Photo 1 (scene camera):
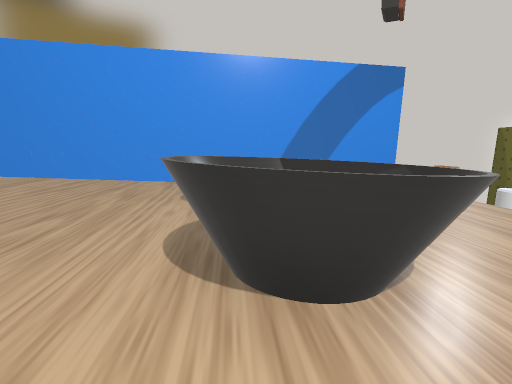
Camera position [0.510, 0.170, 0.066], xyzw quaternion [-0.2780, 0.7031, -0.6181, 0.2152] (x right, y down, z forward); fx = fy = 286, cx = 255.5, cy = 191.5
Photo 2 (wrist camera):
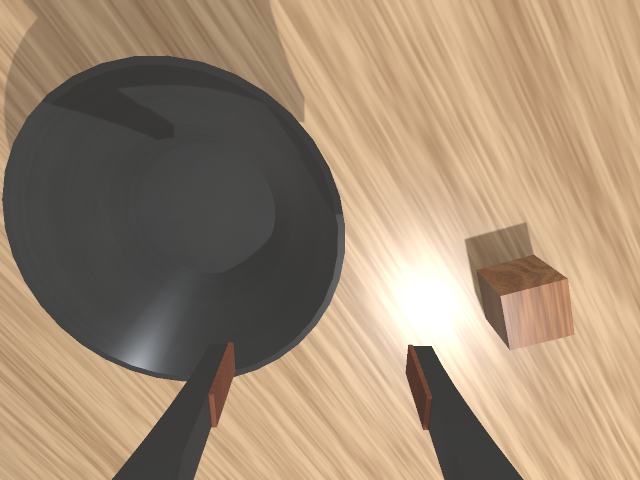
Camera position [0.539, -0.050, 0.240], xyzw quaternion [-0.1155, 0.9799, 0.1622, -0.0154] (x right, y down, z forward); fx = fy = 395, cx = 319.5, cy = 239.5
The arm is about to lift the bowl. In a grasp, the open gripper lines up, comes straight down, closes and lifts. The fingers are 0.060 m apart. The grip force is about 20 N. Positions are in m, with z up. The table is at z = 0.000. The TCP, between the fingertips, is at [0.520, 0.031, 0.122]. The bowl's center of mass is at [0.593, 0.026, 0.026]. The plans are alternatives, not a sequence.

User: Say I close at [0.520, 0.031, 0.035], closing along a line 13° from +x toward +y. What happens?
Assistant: It swings in the fingers, since they grip too far from its center of mass.

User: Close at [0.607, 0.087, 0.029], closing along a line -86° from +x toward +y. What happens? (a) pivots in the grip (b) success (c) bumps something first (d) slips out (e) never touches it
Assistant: a
